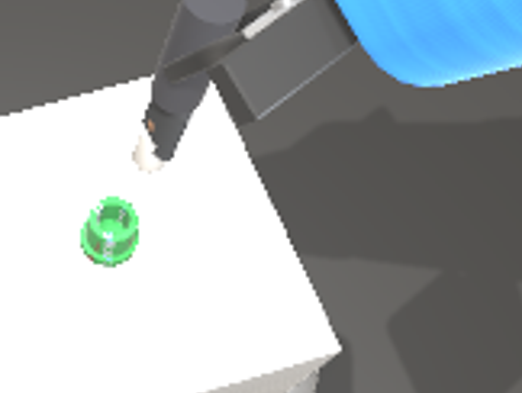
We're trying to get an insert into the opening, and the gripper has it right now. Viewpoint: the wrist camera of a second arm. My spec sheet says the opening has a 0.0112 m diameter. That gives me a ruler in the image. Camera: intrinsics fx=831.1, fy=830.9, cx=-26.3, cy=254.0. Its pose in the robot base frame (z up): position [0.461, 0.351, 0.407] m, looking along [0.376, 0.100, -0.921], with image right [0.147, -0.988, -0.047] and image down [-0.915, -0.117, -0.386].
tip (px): (147, 161)
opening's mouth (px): (113, 218)
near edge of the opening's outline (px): (109, 232)
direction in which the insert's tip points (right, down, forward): [-0.04, 0.45, 0.89]
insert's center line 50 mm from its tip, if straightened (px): (176, 66)
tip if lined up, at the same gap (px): (123, 178)

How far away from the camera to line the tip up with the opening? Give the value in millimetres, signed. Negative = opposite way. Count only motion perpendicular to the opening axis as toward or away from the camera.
-7.8

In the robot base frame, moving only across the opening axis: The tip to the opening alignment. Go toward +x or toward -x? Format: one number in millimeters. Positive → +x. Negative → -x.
-6.7

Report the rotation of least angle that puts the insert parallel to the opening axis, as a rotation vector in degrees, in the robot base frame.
[-4, -4, 0]

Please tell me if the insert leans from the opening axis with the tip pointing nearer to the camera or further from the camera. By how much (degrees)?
nearer, 5°

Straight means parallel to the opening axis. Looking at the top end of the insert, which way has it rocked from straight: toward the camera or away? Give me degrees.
Away from the camera, 5°

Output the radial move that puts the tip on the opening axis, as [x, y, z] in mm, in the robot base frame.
[-6.7, 6.9, 0.0]

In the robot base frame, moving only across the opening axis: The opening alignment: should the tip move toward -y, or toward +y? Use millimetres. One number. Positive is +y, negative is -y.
6.9

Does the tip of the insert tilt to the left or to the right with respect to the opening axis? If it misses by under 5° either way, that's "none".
none

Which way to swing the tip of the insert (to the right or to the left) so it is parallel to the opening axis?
right
